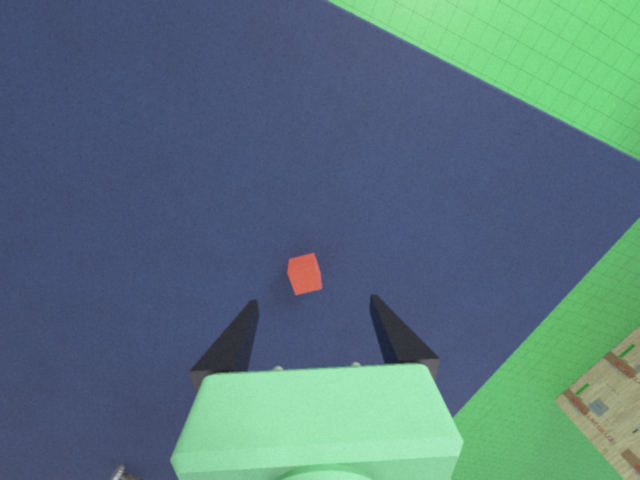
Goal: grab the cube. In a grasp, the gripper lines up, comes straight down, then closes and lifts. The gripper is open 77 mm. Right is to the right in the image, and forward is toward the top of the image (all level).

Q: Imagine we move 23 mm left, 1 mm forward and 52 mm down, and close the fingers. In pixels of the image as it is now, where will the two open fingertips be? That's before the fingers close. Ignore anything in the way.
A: (241, 267) and (330, 263)

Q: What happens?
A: It's held firmly, and lifts cleanly.

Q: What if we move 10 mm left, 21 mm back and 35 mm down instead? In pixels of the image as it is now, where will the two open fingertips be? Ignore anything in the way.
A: (255, 300) and (346, 296)

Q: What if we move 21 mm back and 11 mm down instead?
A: (263, 319) and (364, 314)

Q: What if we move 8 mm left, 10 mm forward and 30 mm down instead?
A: (253, 272) and (352, 268)

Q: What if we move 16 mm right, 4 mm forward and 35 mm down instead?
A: (285, 274) and (379, 270)

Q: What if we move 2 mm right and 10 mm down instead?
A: (263, 298) and (369, 293)

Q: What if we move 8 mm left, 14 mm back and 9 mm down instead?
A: (251, 315) and (355, 310)

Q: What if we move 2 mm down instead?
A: (258, 305) and (369, 300)
